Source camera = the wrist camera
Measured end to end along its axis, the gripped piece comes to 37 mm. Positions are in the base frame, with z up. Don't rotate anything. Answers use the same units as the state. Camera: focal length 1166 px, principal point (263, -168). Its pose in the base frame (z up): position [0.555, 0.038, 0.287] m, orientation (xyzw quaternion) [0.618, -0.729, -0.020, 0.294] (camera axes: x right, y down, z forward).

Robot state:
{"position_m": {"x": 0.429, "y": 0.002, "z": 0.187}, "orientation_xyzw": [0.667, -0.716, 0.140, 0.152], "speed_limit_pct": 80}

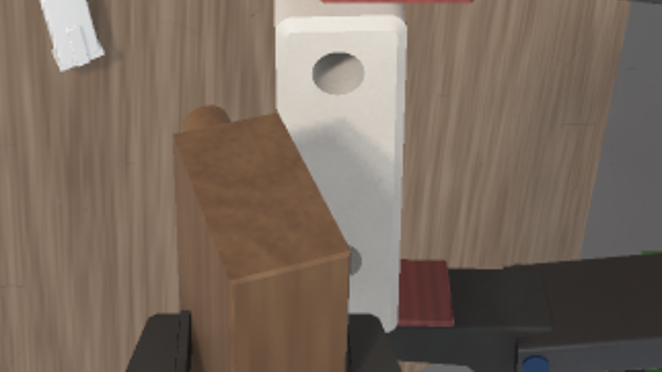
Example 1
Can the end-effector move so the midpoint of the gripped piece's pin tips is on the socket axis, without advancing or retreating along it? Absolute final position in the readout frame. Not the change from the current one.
{"x": 0.428, "y": -0.016, "z": 0.195}
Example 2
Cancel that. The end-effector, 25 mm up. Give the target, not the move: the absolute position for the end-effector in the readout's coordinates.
{"x": 0.429, "y": 0.002, "z": 0.212}
